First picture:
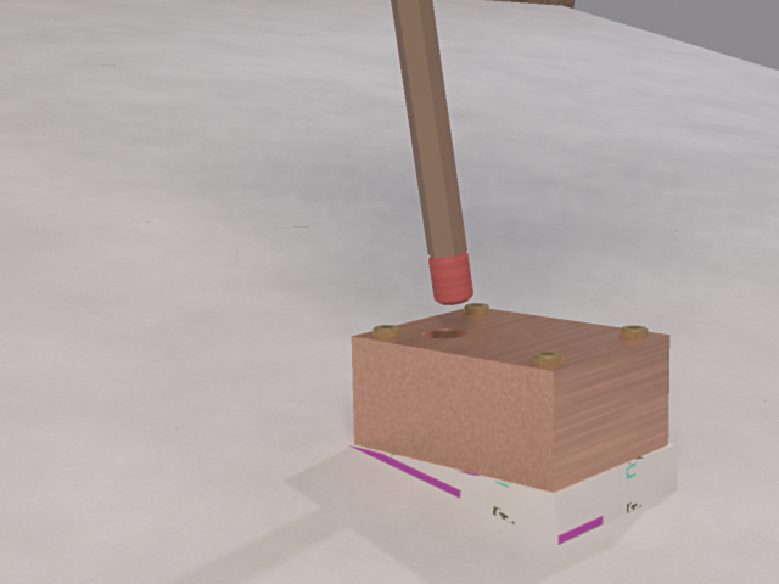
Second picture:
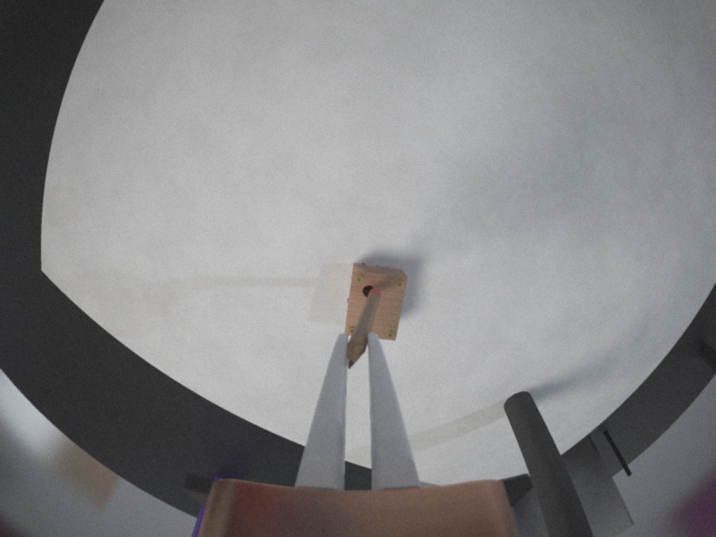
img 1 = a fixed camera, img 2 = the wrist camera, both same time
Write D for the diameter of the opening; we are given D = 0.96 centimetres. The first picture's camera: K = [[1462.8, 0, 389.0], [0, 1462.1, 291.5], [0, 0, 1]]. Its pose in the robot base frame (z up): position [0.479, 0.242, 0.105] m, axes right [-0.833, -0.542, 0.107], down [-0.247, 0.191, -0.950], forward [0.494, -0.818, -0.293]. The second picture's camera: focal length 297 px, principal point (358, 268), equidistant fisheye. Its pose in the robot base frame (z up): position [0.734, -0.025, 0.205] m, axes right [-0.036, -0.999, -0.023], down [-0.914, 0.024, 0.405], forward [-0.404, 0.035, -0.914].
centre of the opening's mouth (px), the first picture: (445, 333)
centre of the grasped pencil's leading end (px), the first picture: (454, 300)
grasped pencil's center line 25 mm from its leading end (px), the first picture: (438, 190)
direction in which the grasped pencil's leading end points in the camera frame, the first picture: [0.15, 0.95, 0.27]
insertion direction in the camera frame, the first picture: [0.02, 0.98, 0.18]
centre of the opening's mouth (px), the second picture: (368, 291)
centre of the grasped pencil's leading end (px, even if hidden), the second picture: (375, 293)
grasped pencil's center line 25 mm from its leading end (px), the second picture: (371, 303)
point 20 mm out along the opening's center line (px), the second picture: (369, 300)
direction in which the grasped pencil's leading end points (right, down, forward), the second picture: [0.15, -0.19, 0.97]
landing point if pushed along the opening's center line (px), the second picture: (374, 290)
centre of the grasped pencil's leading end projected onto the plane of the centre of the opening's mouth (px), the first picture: (454, 329)
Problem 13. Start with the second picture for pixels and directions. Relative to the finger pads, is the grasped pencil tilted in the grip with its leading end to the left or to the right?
right
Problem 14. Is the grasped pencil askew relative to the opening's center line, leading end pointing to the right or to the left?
right
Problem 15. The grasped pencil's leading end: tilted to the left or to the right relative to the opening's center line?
right
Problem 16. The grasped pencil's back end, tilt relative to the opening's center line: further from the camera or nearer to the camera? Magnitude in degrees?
nearer, 4°
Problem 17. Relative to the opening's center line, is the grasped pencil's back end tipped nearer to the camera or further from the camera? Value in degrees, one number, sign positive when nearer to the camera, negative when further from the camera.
+4
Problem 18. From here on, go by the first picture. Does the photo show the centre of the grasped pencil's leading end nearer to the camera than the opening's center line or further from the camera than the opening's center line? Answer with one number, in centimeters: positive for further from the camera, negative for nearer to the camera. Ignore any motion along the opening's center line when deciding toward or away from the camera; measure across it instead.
+0.4
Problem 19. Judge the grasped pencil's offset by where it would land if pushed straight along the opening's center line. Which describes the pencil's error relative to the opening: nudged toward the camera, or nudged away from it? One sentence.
It's nudged away from the camera.
